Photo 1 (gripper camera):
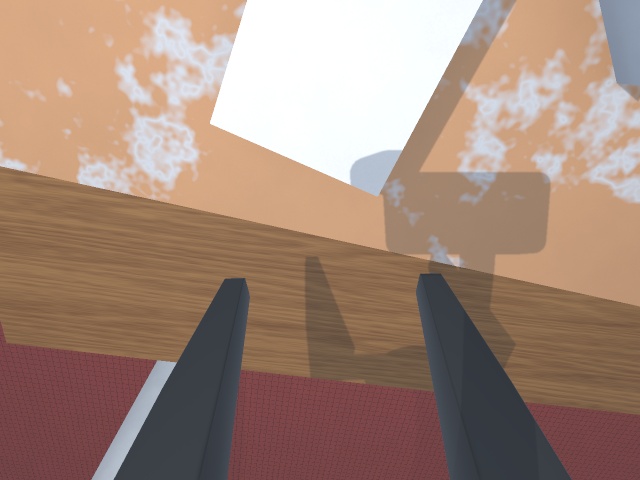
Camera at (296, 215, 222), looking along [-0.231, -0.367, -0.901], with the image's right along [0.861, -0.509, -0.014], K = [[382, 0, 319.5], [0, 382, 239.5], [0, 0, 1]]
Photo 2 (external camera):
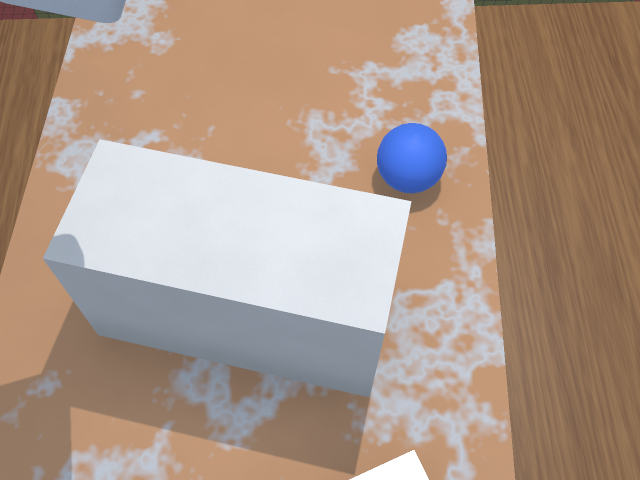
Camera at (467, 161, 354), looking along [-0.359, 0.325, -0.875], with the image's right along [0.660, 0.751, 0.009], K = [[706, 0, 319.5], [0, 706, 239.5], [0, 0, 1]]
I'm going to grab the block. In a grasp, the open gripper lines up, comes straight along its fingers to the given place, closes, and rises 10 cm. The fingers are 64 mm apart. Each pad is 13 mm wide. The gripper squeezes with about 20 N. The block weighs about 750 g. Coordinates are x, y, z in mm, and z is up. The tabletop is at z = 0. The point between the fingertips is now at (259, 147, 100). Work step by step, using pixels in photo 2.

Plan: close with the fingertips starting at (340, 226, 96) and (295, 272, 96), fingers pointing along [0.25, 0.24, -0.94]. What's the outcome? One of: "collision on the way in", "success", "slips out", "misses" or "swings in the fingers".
Open fingertips: (230, 246) and (250, 124)
Their height above the table: 96 mm
Way in: clear.
Between the pads: nothing. They close 6 mm short of it.
Answer: misses
